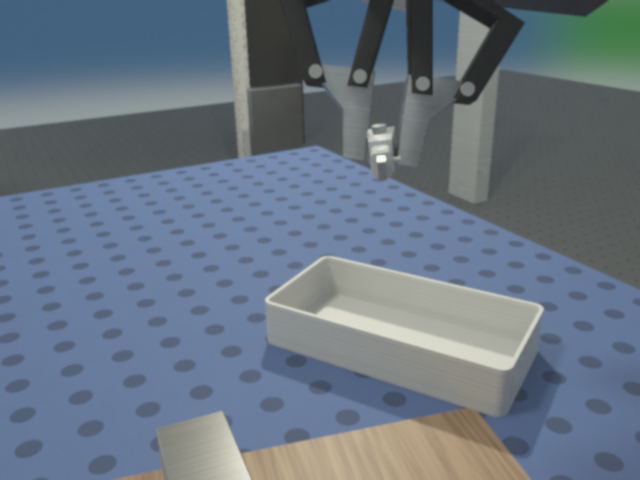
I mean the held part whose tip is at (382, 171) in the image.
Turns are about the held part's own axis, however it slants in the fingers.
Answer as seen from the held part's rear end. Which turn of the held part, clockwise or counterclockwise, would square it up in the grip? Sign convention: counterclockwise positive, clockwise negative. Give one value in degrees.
14

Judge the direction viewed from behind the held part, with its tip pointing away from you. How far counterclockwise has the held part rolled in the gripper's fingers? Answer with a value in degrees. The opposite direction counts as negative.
-14

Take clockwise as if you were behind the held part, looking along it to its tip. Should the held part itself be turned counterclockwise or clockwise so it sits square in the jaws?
counterclockwise

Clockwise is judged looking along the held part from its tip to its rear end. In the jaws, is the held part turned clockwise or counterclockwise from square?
counterclockwise
